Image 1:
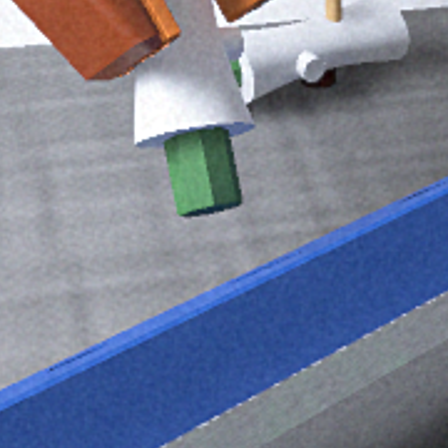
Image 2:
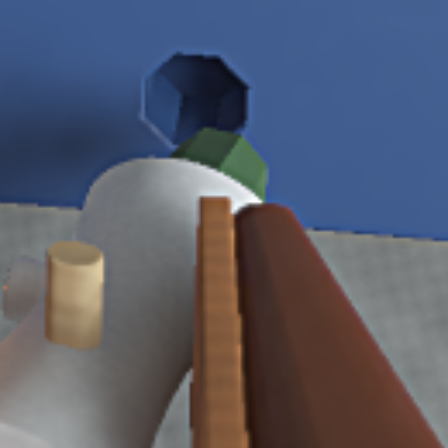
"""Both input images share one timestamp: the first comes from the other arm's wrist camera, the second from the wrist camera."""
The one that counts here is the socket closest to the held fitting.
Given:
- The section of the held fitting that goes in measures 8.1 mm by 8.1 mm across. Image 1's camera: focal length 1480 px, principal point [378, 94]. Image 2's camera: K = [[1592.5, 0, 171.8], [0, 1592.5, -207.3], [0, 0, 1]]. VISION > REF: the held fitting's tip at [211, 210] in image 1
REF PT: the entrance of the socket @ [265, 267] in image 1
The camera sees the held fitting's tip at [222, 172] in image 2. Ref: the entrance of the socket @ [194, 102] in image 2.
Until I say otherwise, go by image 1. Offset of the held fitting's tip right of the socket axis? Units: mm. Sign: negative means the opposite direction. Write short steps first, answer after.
Tip at [211, 210], socket at [265, 267]
Gap along the axis ≈ 9.7 mm
Pushed straight in, it lands at [241, 278]
Its miss has a component of 26.8 px left
Scale that way ≈ 7.7 px/mm
Offset = 26.8 / 7.7 = 3.5 mm
Answer: -3.5
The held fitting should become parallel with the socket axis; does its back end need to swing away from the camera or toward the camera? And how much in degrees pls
7° toward
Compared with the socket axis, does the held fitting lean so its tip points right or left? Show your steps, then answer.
Tip at [211, 210]
20 mm back along its center line: [181, 64]
If it were straight, that would be at [149, 70]
The difference has a component of 32.4 px right
At about 7.62 px/mm, that's 32.4 / 7.62 = 4.3 mm
Its back end leans asin(4.3 / 20) = 12° that way, so its tip points left
Answer: left
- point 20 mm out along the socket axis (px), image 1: [203, 128]
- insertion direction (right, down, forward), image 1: [0.41, 0.91, -0.04]
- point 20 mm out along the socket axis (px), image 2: [171, 220]
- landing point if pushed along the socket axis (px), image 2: [229, 117]
